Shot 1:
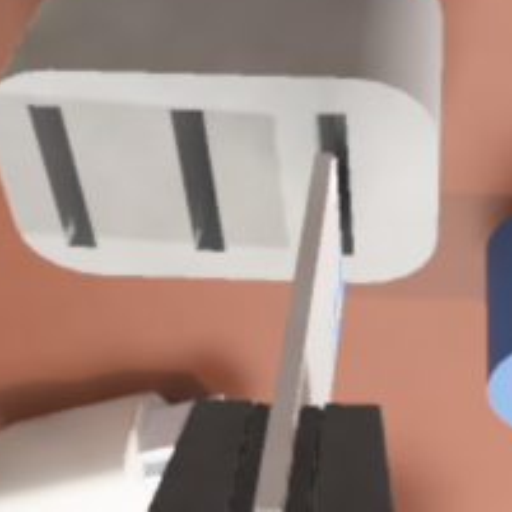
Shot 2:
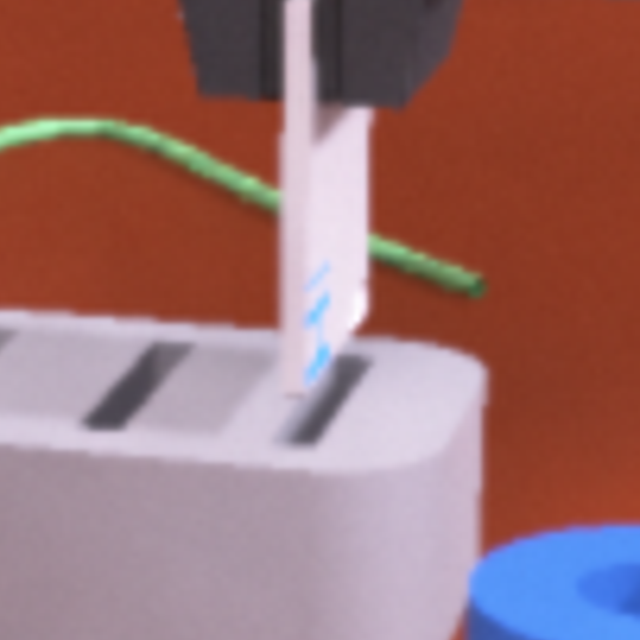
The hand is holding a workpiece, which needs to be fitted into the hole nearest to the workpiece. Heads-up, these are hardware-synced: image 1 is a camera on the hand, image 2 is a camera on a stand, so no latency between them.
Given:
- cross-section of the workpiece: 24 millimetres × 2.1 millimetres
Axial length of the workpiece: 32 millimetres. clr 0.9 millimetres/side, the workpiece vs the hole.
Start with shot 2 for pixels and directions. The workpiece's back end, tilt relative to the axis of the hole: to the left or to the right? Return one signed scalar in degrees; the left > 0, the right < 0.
0

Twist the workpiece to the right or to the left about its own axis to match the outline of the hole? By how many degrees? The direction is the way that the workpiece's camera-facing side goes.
0 deg

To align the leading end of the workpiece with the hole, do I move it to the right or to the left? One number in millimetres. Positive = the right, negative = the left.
0.0

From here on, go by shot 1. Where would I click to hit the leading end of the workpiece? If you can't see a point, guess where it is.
[330, 221]

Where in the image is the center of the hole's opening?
[334, 188]

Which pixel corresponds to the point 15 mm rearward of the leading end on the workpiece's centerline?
[309, 362]

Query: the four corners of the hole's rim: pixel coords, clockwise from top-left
[312, 112], [346, 113], [354, 255], [324, 254]

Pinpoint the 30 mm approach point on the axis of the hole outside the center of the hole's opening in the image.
[291, 491]

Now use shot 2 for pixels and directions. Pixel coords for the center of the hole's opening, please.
[324, 399]

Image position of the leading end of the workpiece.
[324, 352]

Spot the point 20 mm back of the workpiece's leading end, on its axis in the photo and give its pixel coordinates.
[328, 117]

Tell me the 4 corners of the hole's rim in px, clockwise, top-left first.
[333, 354], [376, 357], [314, 448], [268, 444]

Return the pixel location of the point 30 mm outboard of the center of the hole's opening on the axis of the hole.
[330, 45]

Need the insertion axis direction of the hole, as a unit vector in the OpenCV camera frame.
[-0.02, 0.92, 0.38]

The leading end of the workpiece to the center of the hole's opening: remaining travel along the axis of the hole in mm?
4.1 mm

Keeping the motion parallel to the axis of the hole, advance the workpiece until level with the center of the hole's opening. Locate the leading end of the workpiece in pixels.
[323, 399]

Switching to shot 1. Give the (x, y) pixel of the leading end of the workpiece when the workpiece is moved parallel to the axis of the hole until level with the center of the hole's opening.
[334, 189]
